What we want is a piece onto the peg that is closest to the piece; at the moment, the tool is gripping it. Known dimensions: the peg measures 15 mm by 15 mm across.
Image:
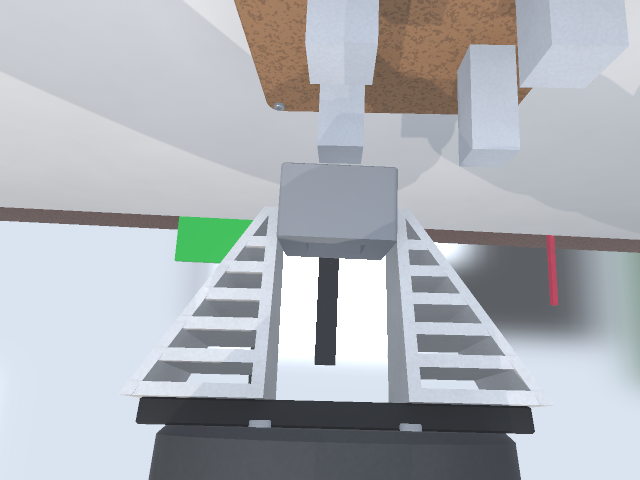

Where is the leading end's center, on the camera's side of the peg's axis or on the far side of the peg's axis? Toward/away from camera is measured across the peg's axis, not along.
camera's side
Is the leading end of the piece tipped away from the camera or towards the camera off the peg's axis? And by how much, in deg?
1 degree away
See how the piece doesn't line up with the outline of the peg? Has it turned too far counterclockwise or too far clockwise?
clockwise
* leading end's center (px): (337, 184)
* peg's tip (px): (340, 155)
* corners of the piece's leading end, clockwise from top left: (280, 161), (399, 166), (381, 202), (289, 198)
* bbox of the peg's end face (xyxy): [317, 145, 363, 164]
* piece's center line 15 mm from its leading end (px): (335, 231)
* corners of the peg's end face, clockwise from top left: (317, 145), (363, 146), (360, 164), (319, 163)
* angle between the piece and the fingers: 12 degrees
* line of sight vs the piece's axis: 70 degrees
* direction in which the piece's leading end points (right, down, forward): [0.05, -0.98, 0.19]
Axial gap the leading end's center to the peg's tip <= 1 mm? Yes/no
no
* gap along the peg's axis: 0.0139 m
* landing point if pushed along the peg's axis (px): (339, 143)
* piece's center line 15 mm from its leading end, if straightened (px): (335, 231)
